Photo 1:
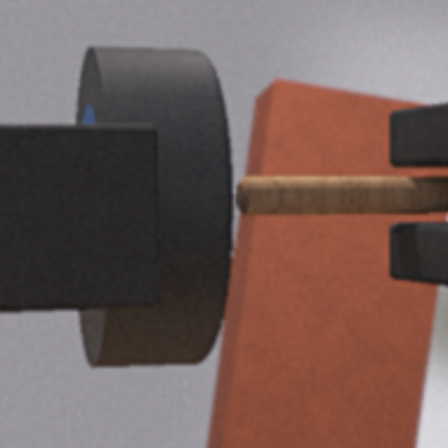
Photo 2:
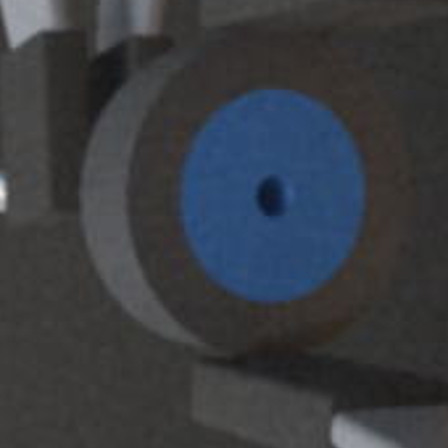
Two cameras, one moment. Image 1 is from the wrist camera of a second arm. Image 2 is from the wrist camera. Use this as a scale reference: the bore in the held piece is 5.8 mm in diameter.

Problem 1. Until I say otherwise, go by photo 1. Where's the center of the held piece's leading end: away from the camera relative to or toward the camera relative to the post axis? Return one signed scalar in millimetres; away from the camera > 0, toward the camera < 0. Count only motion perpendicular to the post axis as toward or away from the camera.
0
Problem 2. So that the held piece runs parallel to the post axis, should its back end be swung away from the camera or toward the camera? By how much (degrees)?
Toward, 0.1°
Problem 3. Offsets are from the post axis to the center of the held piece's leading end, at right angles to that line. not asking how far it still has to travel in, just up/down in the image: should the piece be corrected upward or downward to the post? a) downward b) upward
b
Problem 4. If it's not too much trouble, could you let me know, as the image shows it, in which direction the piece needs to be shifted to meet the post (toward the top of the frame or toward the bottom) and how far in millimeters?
Toward the top of the frame, 2 mm
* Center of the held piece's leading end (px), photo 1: (198, 208)
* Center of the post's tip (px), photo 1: (238, 196)
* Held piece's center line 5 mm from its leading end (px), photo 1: (163, 208)
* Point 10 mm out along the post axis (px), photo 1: (169, 197)
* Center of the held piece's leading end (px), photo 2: (217, 195)
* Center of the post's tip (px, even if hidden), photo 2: (187, 192)
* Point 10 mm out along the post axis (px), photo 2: (222, 193)
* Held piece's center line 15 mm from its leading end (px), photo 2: (273, 196)
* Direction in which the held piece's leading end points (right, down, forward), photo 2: [-0.34, -0.06, 0.94]
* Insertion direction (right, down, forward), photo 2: [-0.35, -0.06, 0.93]
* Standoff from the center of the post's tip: 6 mm
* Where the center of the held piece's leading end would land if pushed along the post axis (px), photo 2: (197, 195)
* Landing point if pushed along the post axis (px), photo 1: (238, 207)
